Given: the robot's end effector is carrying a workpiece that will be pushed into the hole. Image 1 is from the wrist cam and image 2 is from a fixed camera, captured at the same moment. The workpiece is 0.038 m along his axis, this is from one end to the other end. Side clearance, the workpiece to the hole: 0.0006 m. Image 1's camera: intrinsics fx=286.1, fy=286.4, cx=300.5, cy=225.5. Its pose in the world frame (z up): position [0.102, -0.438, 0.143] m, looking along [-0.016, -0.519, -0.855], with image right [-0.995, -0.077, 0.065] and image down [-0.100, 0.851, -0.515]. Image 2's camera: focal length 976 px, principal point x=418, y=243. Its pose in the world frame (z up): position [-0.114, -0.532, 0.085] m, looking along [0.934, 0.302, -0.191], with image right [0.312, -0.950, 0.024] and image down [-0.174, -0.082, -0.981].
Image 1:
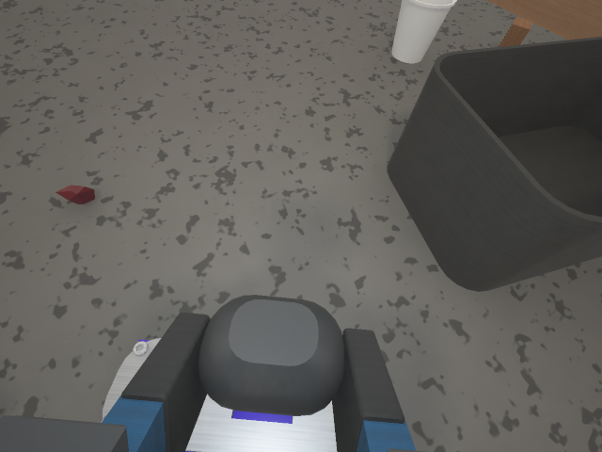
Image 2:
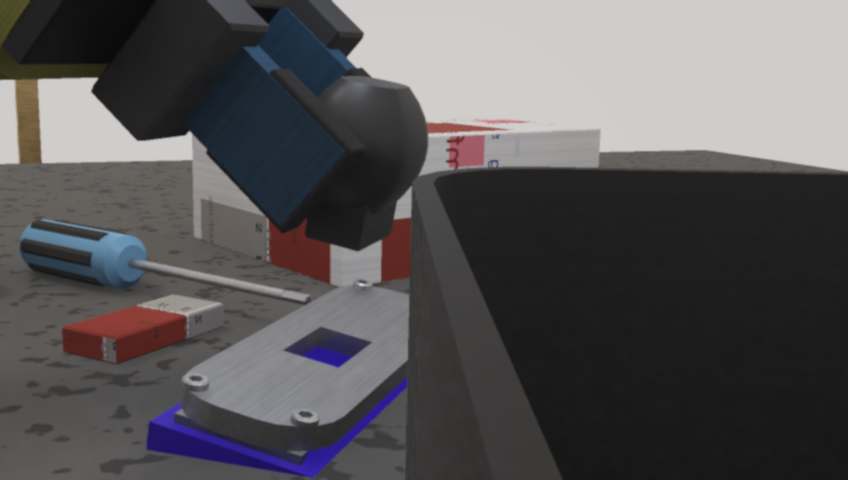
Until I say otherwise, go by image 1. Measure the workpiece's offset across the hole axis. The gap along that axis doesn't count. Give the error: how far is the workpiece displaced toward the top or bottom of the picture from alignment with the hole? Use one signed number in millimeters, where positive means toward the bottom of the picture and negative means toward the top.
-0.9 mm
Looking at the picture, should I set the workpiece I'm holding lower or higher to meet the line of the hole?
lower
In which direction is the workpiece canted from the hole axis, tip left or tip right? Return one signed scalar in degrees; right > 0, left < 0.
0
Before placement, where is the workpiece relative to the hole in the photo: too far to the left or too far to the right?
It's too far to the right.
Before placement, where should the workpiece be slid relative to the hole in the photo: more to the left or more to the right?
It should be slid more to the left.
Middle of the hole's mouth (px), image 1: x=264, y=397
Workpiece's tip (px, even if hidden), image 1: x=272, y=375
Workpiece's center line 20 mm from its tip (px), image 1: x=273, y=356
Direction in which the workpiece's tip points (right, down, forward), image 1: [-0.08, 0.65, 0.75]
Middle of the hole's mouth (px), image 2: x=329, y=346
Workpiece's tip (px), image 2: x=348, y=236
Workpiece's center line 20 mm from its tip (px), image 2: x=362, y=157
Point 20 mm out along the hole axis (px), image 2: x=342, y=271
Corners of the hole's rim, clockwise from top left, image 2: x=282, y=350, x=320, y=326, x=372, y=342, x=338, y=367
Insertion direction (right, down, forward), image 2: [-0.19, 0.95, 0.24]
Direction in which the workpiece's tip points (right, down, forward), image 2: [-0.18, 0.95, 0.25]
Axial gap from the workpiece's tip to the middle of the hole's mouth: 30.0 mm
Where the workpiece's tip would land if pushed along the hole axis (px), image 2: x=328, y=350
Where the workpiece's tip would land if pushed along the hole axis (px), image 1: x=272, y=395
